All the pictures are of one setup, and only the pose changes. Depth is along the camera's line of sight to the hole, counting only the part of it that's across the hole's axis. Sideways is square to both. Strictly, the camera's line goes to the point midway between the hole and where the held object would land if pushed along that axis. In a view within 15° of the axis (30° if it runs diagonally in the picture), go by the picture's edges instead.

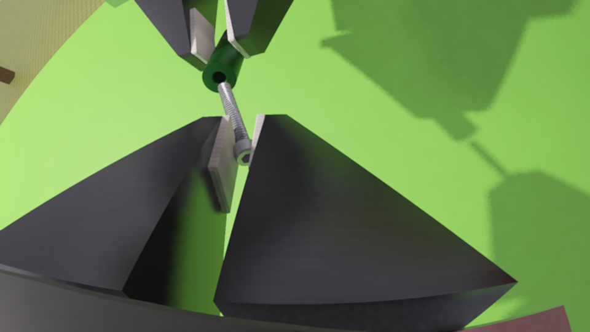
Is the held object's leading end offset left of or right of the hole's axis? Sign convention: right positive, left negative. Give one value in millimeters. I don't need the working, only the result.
+2.4

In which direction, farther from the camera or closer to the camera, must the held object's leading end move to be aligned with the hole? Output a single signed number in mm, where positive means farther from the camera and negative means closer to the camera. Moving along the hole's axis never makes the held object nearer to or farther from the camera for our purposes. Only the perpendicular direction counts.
-0.7

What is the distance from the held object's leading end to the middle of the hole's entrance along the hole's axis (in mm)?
2.5

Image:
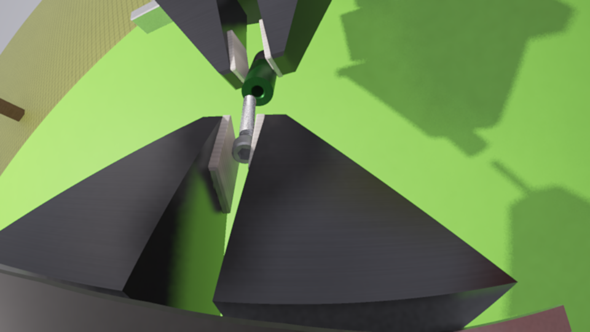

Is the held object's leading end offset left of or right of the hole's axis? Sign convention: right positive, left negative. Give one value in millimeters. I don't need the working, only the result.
-1.5

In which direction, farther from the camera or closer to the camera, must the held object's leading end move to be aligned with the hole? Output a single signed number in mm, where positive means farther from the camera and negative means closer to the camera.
+0.4

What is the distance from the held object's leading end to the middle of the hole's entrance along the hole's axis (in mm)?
8.6

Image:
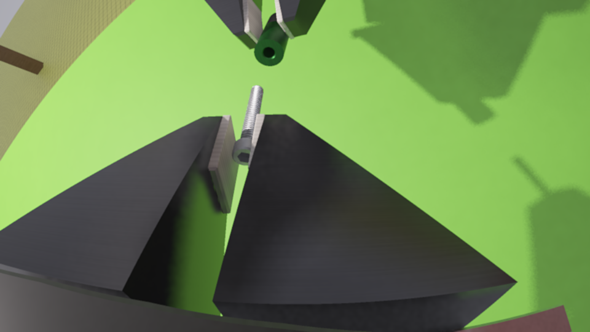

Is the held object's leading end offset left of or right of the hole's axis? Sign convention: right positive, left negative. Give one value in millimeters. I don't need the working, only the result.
+0.6

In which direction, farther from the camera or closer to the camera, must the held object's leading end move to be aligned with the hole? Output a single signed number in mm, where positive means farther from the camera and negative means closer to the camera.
-1.7

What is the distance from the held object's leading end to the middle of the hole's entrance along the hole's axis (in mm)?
22.4

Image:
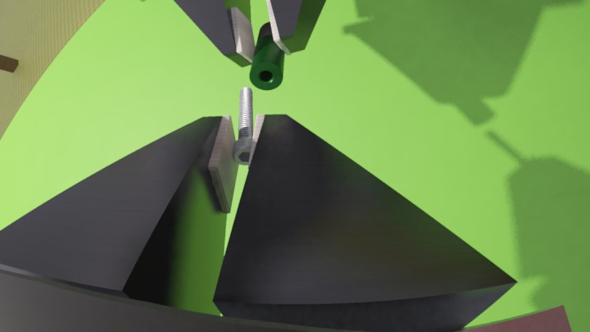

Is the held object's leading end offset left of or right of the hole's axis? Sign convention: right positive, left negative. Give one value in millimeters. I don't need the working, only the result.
-5.2

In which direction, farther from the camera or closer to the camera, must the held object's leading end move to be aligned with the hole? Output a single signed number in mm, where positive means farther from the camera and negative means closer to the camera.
-1.9

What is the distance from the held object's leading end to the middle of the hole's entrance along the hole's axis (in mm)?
7.0

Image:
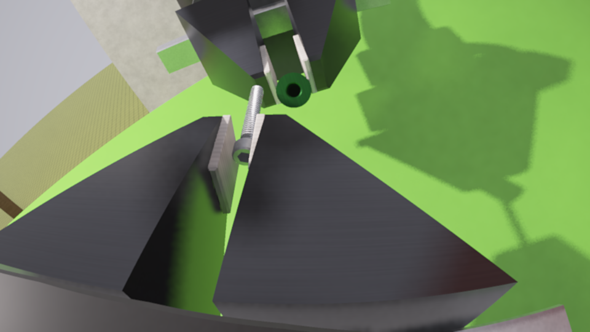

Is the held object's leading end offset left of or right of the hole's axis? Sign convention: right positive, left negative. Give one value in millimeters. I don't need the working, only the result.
-10.9

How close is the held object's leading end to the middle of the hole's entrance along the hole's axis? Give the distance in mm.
Hard to tell when looking along the axis: about 0 to 8 mm. A look from the side would settle it.

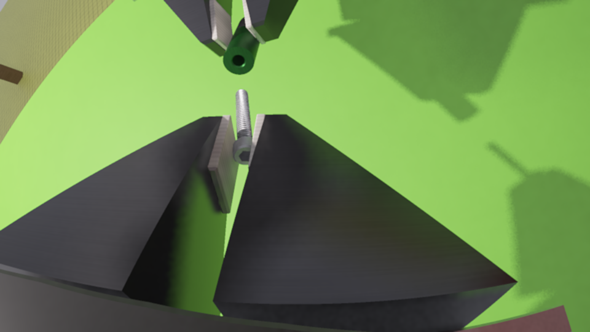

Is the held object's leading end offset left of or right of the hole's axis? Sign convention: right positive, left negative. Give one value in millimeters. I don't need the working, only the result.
+4.3

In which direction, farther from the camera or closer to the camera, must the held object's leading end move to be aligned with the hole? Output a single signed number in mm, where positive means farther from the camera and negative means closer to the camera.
-2.5

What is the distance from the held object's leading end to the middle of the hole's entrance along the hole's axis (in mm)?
14.7

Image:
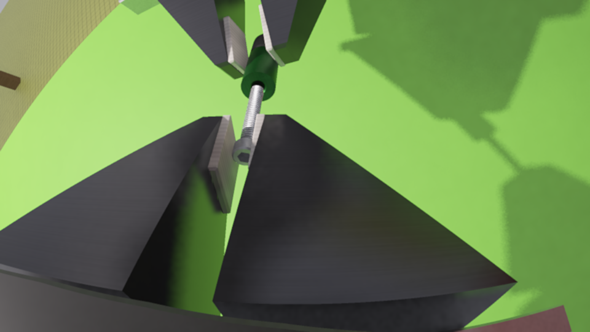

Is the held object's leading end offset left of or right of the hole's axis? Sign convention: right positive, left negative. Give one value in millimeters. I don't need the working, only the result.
0.0

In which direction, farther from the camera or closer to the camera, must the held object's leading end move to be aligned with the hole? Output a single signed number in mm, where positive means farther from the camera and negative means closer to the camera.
0.0

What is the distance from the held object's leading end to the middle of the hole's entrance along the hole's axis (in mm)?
1.9
